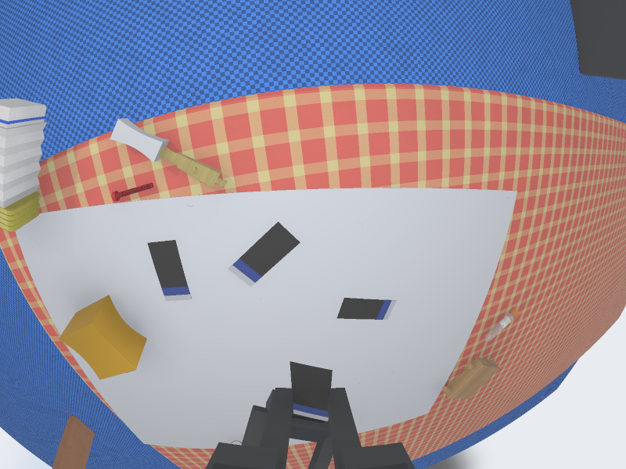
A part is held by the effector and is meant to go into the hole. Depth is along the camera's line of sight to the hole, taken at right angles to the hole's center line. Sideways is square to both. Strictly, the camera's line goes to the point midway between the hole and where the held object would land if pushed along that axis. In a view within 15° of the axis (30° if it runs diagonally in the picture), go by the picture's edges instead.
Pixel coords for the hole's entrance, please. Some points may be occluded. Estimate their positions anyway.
[306, 418]
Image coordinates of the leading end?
[310, 417]
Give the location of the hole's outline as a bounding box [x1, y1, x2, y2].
[289, 413, 323, 422]
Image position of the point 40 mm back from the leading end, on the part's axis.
[310, 367]
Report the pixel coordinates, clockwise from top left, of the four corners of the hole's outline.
[289, 413], [323, 419], [323, 422], [289, 416]
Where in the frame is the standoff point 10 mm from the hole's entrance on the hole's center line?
[313, 409]
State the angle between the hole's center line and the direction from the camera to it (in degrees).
38°
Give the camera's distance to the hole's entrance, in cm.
15.9 cm
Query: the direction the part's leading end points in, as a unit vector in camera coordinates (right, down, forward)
[-0.01, 0.94, 0.35]
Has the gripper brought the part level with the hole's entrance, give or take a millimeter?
no
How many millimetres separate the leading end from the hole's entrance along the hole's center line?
7.8 mm
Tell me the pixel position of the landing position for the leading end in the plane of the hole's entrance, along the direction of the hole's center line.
[305, 424]
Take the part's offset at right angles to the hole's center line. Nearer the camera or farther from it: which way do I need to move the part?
Farther from it.
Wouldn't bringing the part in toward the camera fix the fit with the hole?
No
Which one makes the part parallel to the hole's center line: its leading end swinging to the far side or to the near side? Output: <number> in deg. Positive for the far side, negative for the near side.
-12
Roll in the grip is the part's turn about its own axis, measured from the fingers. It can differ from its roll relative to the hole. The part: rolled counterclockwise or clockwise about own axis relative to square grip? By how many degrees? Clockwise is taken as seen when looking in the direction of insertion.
clockwise, 16°
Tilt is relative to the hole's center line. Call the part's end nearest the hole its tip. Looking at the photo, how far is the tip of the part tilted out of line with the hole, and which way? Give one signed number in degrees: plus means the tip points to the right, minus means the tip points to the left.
18°
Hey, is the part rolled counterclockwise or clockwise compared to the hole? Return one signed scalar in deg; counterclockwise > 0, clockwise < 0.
-18
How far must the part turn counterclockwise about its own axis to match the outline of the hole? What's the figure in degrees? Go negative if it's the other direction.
18
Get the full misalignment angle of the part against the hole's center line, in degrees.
21°
